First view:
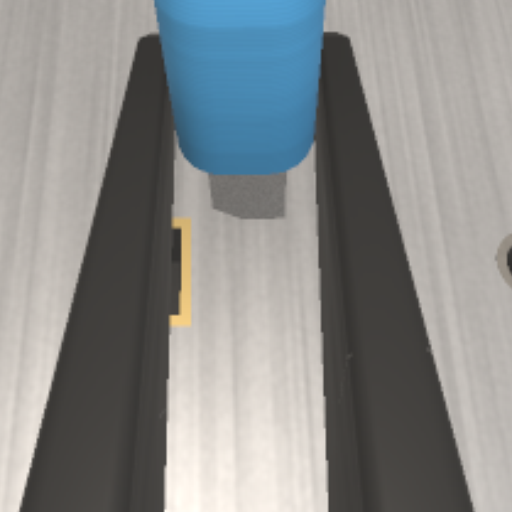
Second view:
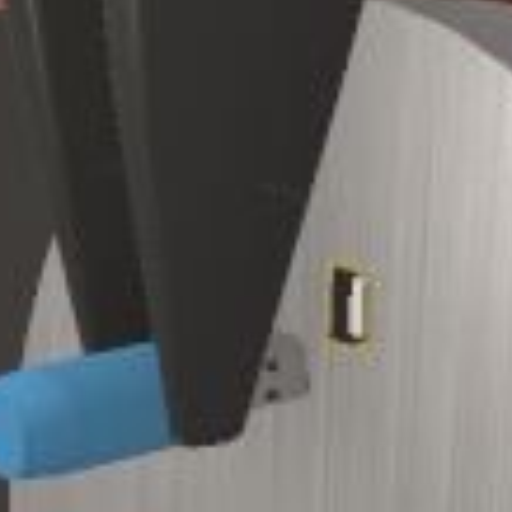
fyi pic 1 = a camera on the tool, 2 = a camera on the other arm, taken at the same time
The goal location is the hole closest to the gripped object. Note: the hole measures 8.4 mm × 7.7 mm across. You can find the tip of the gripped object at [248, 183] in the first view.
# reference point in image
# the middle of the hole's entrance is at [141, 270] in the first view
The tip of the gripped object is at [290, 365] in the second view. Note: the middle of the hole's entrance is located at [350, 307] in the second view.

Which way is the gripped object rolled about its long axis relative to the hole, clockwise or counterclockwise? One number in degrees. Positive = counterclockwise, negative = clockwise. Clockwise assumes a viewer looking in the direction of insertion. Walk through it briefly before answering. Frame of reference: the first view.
Across its leading end, its midline runs from [213, 183] to [283, 182]
Matched to the hole, that would run from [213, 184] to [283, 181]
So it's rolled about 2° clockwise
So: -2
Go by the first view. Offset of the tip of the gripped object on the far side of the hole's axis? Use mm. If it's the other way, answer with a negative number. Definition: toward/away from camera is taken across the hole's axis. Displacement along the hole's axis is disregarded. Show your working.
The first view: leading end at [248, 183], hole at [141, 270]
The second view: leading end at [290, 365], hole at [350, 307]
Let g be the gap along the axis, d the offset away from the first view's camera, and s the offset to the right in the first view
s ≈ 10.0 mm
In the first view it looks 6.8 mm out along the axis: 0.27 g + 0.94 d - 0.21 s = 6.8
In the second view it looks 7.5 mm out along the axis: 0.82 g + 0.15 d + 0.55 s = 7.5
Solving: g = 0.7 mm, d = 9.3 mm
So: +9.3
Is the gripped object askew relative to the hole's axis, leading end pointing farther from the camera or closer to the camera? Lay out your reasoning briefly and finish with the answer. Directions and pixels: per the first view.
If it were straight, the gripped object would be seen about 22° from end-on
It's seen about 26° from end-on
Its rear end leans 26 - 22 = 4° farther from the camera, so its leading end points closer to the camera
So: closer
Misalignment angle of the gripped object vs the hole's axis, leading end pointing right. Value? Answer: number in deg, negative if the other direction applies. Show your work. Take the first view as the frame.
Leading end at [248, 183]
30 mm back along its center line: [240, 1]
If it were straight, that would be at [279, 31]
The difference has a component of 39.6 px left
At about 13.32 px/mm, that's 39.6 / 13.32 = 3.0 mm
Its rear end leans asin(3.0 / 30) = 6° that way, so its leading end points right
So: +6
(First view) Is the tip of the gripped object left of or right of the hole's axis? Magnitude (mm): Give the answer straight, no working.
10.0 mm right
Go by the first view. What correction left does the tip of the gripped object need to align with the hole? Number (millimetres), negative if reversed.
+10.0
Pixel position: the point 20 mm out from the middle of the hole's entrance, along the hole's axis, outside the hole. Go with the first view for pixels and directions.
[133, 196]
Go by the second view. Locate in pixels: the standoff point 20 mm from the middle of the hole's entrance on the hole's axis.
[197, 318]
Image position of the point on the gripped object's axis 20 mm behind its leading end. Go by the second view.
[151, 397]
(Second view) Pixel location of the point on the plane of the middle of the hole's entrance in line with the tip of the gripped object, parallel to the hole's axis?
[295, 364]
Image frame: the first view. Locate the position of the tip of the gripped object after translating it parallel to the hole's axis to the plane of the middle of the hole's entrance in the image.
[247, 185]
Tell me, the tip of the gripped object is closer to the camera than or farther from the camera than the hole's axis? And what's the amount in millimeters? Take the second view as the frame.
12.2 mm farther
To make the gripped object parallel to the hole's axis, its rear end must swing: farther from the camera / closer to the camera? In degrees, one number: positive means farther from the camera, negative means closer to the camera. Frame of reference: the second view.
+4
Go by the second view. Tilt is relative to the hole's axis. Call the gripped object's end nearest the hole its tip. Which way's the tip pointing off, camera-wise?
Away from the camera.
